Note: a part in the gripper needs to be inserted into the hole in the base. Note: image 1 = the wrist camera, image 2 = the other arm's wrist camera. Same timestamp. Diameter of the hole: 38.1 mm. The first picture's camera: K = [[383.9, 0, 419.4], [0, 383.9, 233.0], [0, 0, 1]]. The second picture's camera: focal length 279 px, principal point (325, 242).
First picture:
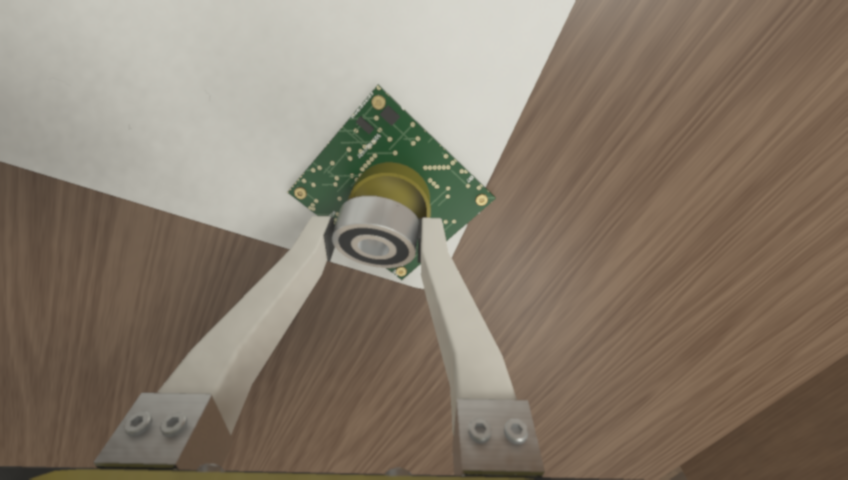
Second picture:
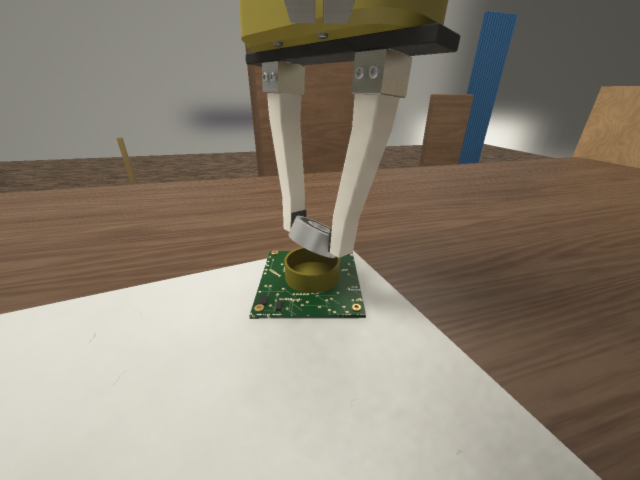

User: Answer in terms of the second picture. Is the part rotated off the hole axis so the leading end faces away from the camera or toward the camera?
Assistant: Toward
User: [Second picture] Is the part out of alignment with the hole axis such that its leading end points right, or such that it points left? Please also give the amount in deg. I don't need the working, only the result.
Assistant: 25 deg left
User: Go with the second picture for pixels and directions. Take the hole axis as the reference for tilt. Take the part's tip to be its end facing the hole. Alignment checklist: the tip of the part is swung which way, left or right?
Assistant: left
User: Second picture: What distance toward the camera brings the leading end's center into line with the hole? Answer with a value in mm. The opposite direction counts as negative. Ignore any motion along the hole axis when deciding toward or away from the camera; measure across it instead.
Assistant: -3.6
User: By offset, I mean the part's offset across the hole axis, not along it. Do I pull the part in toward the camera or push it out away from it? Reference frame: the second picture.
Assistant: Push it out away from the camera, 3.6 mm.
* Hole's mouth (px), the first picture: (388, 212)
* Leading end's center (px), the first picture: (379, 221)
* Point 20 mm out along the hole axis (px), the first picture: (384, 232)
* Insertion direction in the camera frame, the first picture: [0.01, -0.48, 0.88]
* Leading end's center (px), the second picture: (312, 244)
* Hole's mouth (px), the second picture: (312, 259)
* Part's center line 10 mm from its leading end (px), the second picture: (318, 232)
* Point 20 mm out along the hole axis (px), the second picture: (312, 235)
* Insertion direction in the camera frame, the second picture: [-0.01, 0.88, 0.47]
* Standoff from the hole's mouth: 14.2 mm
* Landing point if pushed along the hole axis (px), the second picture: (312, 262)
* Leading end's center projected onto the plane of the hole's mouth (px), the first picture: (382, 208)
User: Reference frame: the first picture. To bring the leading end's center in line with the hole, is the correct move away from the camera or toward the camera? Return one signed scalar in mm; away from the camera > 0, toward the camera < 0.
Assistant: 1.4
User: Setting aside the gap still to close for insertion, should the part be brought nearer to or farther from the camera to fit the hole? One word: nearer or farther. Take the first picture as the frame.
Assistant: farther
